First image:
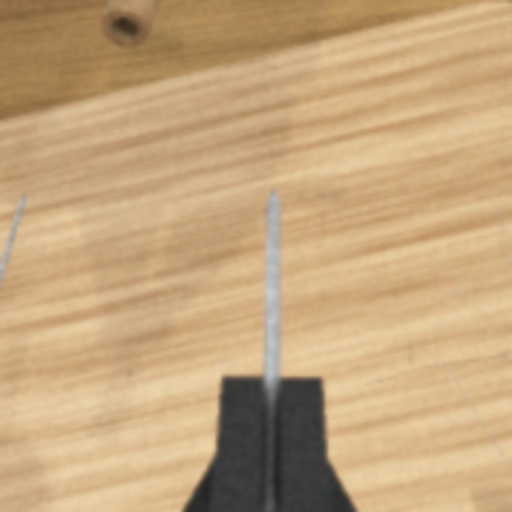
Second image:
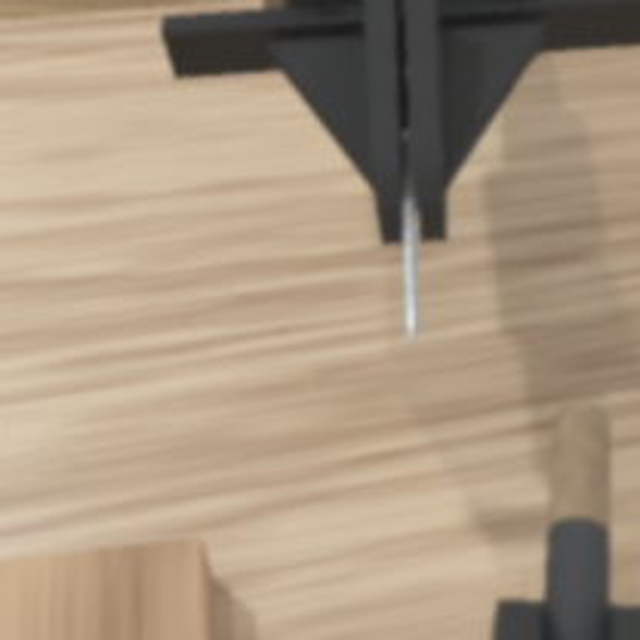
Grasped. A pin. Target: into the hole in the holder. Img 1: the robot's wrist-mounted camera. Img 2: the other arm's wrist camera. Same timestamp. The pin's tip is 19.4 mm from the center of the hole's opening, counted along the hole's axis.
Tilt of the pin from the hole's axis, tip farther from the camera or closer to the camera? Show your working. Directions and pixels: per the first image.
Tip at (273, 189)
30 mm back along its center line: (271, 401)
If it were straight, that would be at (233, 406)
The difference has a component of 11.7 px closer to the camera
At about 4.26 px/mm, that's 11.7 / 4.26 = 2.7 mm
Its back end leans asin(2.7 / 30) = 5° that way, so its tip points farther from the camera
Answer: Farther
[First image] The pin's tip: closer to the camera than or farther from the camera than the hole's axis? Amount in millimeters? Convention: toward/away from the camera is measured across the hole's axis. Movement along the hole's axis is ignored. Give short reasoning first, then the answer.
The first image: tip at (273, 189), hole at (124, 29)
The second image: tip at (412, 340), hole at (581, 423)
Let g be the gap along the axis, d the offset away from the first image's camera, and s the offset to the right in the first image
s ≈ 24.1 mm
In the first image it looks 12.6 mm out along the axis: 0.72 g + 0.69 d - 0.08 s = 12.6
In the second image it looks 10.6 mm out along the axis: 0.76 g - 0.63 d - 0.15 s = 10.6
Solving: g = 19.4 mm, d = 0.8 mm
Answer: Farther, 0.8 mm
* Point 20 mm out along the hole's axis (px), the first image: (87, 139)
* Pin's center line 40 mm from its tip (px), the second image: (408, 152)
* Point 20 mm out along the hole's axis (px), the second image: (584, 306)
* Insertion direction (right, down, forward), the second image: [-0.08, 0.74, -0.67]
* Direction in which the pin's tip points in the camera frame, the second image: [0.06, 0.77, -0.63]
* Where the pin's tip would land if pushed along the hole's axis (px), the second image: (392, 452)
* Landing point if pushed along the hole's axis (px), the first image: (293, 79)
